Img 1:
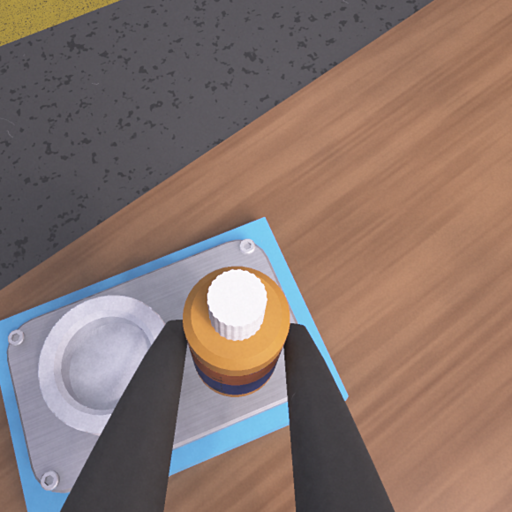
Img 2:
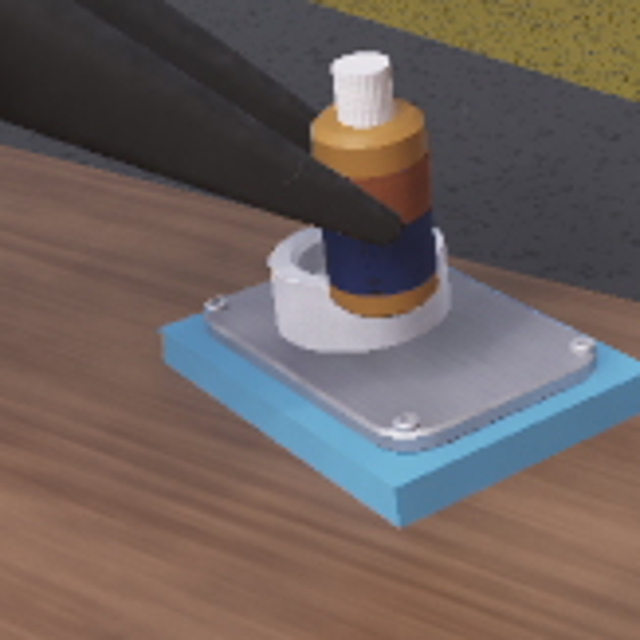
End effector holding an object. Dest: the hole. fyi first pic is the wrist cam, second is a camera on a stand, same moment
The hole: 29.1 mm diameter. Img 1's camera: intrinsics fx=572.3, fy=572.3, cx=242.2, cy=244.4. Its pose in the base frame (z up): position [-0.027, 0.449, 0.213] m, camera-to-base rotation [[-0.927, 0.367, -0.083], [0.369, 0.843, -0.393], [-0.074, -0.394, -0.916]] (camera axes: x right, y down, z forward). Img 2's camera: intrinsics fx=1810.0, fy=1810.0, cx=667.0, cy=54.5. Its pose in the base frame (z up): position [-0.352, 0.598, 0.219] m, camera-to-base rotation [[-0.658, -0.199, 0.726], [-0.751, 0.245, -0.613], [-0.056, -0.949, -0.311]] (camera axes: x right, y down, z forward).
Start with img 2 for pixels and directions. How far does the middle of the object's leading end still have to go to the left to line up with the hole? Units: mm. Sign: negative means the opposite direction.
5.3
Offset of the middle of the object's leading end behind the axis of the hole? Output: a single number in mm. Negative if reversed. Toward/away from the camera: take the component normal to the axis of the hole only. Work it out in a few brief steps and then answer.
Img 2: leading end at (385, 294), hole at (357, 248)
Img 1: leading end at (235, 355), hole at (105, 360)
Let g be the gap along the axis, d the offset away from img 2's camera, and s the offset to the right in img 2
s ≈ 5.3 mm
In img 2 it looks -11.0 mm out along the axis: 0.92 g + 0.39 d = -11.0
In img 1 it looks -29.7 mm out along the axis: 0.36 g + 0.84 d + 0.41 s = -29.7
Solving: g = 5.0 mm, d = -40.1 mm
=> -40.1
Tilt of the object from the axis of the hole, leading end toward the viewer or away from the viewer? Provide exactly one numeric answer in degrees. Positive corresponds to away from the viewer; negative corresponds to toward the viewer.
5
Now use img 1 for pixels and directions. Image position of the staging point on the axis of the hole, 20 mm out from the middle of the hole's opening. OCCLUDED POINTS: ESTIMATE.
(84, 345)
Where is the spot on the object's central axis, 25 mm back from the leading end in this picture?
(235, 335)
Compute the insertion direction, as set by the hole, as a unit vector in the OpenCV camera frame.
[0.07, 0.39, 0.92]
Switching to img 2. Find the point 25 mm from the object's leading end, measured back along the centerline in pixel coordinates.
(374, 195)
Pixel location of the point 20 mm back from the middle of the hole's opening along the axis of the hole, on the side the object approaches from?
(348, 172)
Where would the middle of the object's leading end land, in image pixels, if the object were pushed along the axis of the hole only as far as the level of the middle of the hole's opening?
(387, 315)
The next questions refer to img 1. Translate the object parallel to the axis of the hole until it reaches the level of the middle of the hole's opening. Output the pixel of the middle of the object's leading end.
(236, 359)
